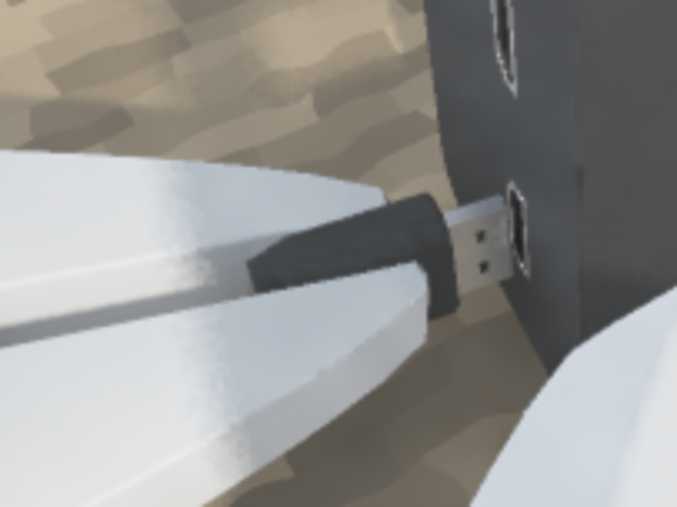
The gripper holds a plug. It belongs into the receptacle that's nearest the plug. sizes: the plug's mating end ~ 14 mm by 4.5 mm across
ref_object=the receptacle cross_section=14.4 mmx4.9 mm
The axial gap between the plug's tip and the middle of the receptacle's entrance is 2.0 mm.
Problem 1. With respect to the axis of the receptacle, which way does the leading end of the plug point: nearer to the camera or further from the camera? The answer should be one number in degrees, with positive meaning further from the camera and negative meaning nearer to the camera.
0
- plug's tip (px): (505,231)
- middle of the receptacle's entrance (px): (518,227)
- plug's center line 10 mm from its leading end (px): (438,254)
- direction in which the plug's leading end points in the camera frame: [0.92, -0.31, 0.25]
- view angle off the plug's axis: 77 degrees
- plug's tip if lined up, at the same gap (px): (505,231)
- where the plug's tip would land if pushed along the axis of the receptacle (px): (518,227)
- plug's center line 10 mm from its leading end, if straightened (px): (437,253)
